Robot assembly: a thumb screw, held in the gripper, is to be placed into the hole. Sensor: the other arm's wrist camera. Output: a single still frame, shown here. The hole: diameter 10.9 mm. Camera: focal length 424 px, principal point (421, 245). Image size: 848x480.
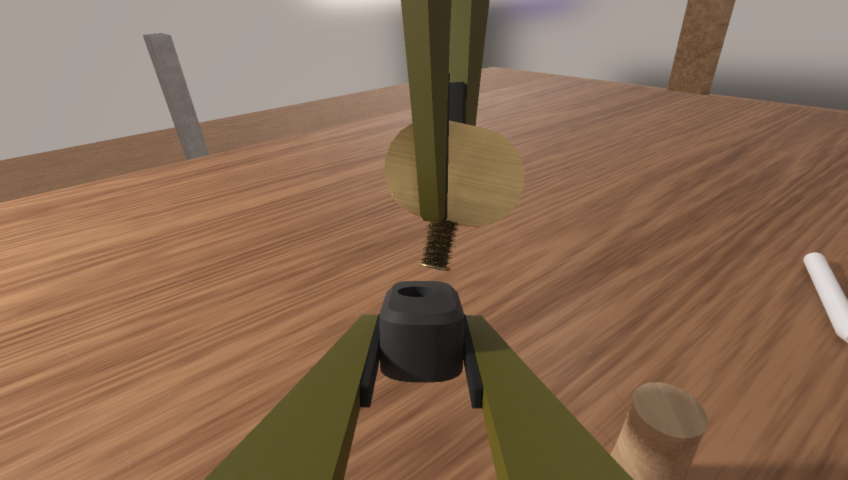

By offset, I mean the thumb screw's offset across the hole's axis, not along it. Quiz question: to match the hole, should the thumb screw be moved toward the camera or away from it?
Toward it
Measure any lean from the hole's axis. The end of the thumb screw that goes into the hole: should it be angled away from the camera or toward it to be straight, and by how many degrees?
Away from the camera, 10°
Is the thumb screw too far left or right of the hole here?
right
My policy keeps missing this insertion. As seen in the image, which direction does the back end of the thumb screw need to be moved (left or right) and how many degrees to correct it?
Left, 11 degrees
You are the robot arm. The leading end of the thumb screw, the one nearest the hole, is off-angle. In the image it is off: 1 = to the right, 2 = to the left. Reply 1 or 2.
2
